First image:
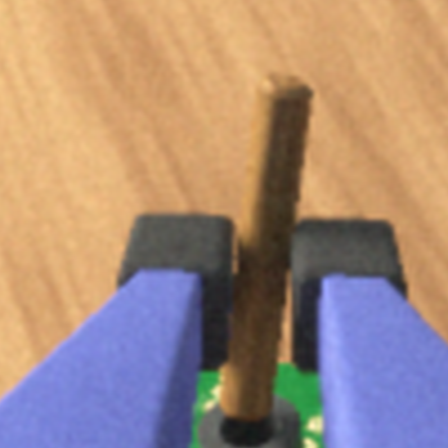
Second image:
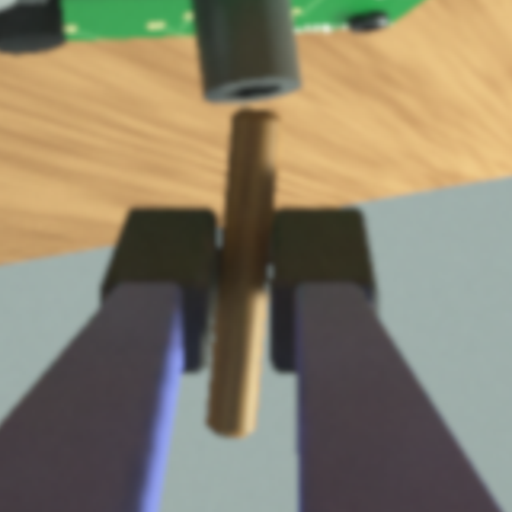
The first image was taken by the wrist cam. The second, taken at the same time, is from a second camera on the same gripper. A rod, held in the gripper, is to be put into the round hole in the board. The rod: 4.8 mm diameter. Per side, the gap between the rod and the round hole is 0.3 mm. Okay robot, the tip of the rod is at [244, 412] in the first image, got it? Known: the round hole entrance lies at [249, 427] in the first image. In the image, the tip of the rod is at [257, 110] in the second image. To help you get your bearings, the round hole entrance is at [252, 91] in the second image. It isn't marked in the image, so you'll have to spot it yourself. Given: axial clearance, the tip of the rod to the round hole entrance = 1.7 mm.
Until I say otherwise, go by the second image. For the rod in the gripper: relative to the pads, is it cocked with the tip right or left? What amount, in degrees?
right, 5°

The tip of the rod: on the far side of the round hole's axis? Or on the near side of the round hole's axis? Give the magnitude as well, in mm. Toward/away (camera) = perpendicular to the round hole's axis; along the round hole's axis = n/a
far side, 0.2 mm

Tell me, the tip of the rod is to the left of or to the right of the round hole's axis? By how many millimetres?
right, 0.2 mm

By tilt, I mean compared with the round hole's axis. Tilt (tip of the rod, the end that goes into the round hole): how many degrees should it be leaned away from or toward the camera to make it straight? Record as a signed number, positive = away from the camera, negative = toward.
17°

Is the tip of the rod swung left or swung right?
It's swung right.

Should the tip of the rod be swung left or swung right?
It should be swung left.
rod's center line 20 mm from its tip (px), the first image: [270, 205]
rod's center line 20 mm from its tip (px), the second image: [239, 318]
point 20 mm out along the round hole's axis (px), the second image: [281, 304]
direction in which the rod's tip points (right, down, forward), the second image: [0.08, -0.99, -0.12]
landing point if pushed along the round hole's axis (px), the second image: [255, 92]
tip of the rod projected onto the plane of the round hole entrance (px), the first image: [247, 426]
